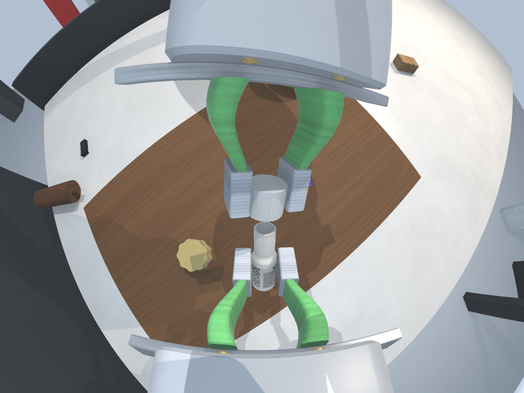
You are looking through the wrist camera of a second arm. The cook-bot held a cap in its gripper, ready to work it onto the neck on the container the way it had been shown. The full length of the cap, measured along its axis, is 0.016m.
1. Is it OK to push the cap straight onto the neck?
No. Swing the cap's rear end 5.1° left, pivoting on its leading end. Then push it straight on.
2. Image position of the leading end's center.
[264, 210]
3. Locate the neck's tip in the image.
[264, 228]
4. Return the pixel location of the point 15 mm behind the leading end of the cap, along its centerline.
[267, 184]
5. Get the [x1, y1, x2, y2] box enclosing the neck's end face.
[253, 221, 276, 235]
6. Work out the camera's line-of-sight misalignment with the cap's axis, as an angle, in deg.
55.7°
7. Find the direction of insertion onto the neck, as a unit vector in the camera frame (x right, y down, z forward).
[-0.01, 0.86, 0.51]
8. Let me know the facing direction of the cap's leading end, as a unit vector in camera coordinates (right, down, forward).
[-0.10, 0.85, 0.51]
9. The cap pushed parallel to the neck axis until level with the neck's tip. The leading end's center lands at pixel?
[263, 228]
